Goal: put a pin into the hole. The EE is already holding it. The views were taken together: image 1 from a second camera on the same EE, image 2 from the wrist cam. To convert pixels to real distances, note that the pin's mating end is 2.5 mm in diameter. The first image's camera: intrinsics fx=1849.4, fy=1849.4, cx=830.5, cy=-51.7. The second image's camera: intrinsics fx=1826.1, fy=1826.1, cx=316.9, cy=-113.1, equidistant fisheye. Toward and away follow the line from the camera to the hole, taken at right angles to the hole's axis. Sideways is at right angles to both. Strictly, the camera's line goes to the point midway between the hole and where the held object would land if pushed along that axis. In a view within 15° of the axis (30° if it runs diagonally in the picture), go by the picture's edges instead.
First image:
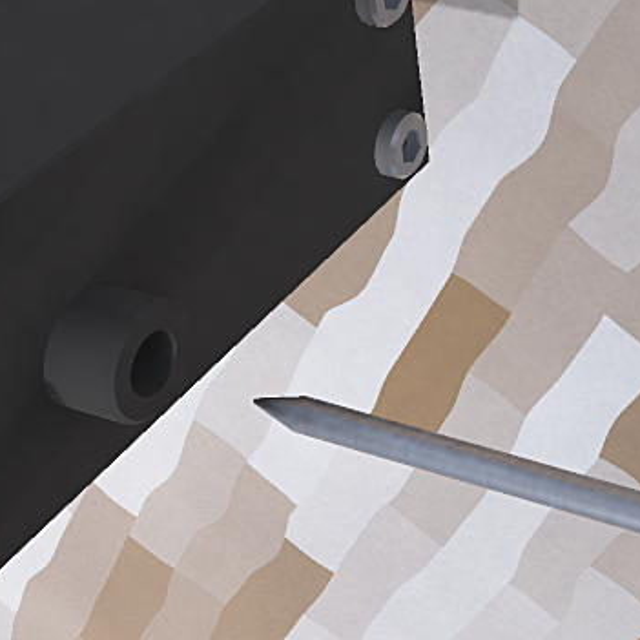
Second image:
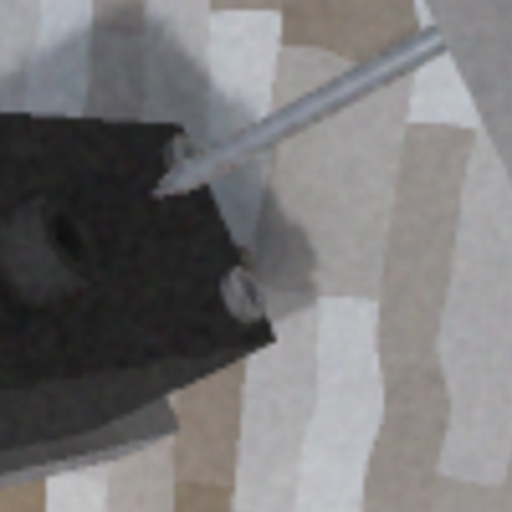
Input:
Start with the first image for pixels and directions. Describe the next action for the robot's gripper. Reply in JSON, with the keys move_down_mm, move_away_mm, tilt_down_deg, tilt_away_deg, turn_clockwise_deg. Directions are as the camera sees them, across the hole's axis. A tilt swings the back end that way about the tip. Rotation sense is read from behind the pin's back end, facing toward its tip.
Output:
{"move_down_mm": -0.6, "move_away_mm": 0.2, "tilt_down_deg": 0, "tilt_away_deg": 0, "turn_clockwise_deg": 0}
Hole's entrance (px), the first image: (154, 363)
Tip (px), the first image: (254, 400)
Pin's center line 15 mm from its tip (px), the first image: (442, 455)
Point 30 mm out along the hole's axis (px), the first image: (526, 468)
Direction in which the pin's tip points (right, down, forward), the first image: [-0.93, -0.16, 0.32]
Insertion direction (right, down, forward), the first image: [-0.93, -0.16, 0.32]
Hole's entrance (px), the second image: (71, 236)
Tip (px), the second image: (150, 196)
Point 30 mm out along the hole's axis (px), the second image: (357, 79)
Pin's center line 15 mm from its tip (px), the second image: (295, 117)
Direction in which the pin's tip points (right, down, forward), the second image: [-0.83, 0.49, 0.28]
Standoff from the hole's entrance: 8.9 mm
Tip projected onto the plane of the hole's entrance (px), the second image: (69, 239)
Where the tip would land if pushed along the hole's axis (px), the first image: (149, 371)
